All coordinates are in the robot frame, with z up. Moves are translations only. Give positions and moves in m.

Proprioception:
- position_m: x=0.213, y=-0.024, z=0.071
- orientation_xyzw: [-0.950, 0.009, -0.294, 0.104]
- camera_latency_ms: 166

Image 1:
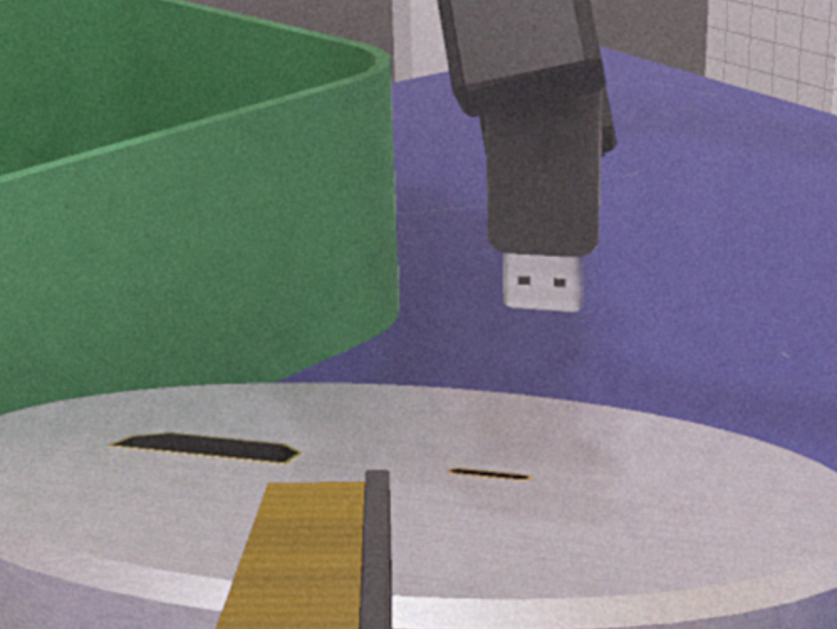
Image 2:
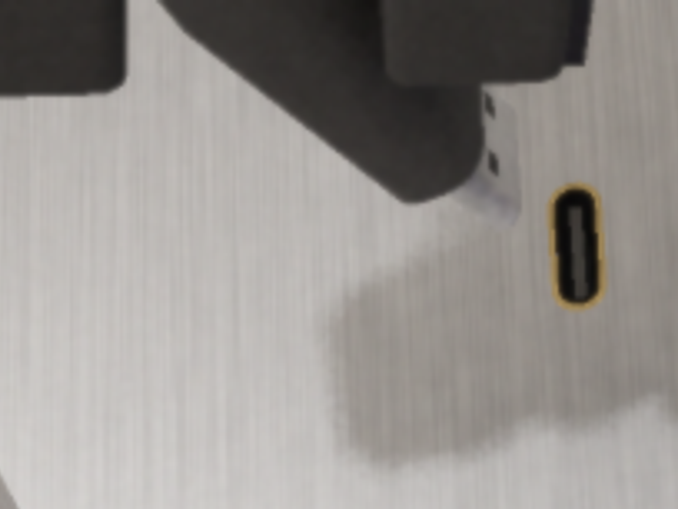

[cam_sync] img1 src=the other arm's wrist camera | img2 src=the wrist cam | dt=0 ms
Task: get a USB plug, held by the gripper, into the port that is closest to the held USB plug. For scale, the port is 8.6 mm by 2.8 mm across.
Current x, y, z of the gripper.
x=0.213, y=-0.024, z=0.071
